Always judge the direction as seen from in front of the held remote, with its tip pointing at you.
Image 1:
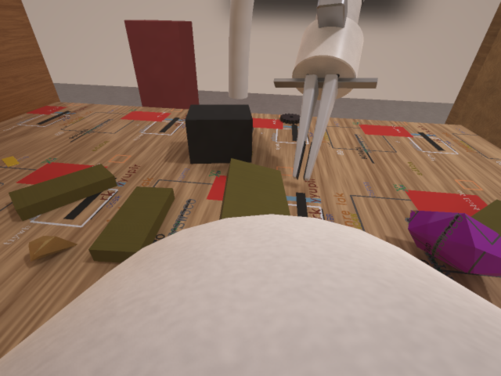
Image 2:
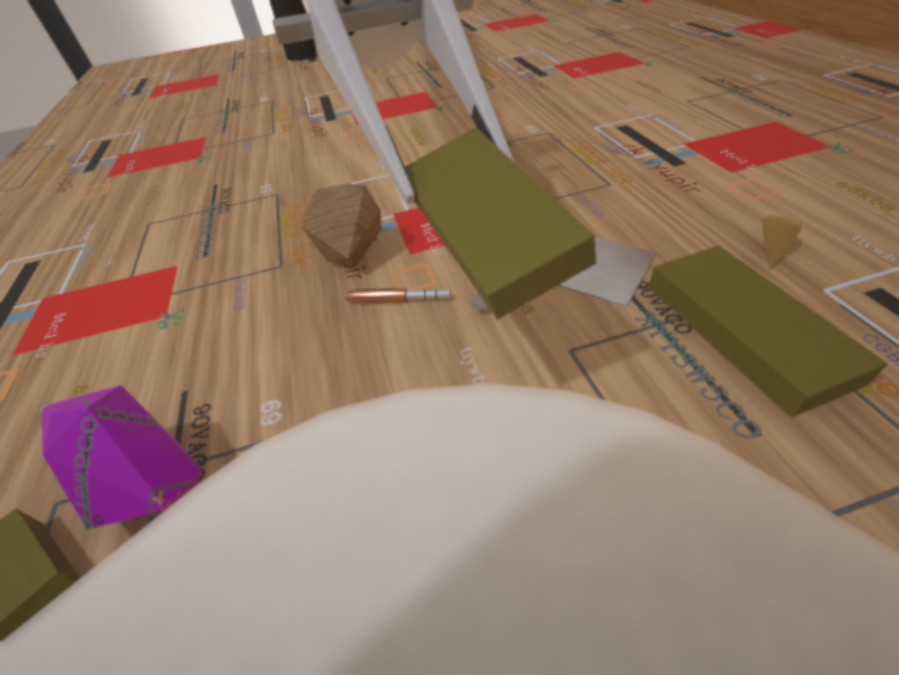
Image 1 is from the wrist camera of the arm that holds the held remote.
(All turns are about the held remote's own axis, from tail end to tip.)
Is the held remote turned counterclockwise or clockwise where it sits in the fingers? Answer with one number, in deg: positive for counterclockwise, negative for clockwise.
16
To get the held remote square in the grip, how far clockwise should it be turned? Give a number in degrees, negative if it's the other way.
16
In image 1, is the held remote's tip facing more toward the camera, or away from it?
away
